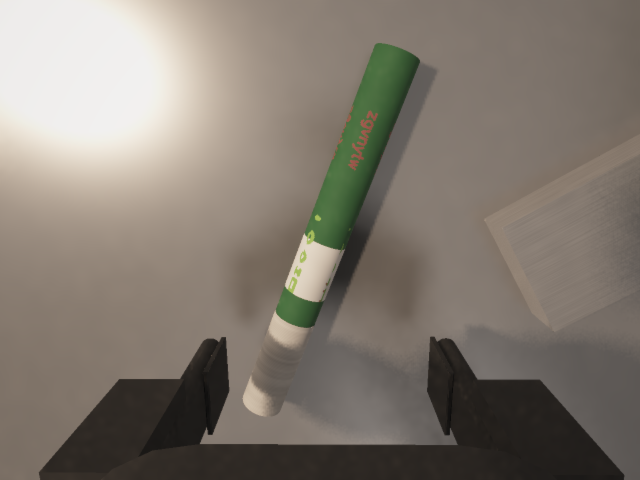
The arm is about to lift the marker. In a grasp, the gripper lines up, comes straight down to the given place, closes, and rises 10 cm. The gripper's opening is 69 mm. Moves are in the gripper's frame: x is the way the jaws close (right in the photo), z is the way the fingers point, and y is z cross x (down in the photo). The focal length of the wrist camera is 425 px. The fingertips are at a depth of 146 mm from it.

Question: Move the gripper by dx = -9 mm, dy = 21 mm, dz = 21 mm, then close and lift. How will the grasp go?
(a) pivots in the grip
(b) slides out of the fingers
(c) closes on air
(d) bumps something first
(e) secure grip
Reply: e

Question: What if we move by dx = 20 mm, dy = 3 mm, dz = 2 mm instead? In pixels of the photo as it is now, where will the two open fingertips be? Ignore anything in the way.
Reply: [287, 368] and [485, 368]
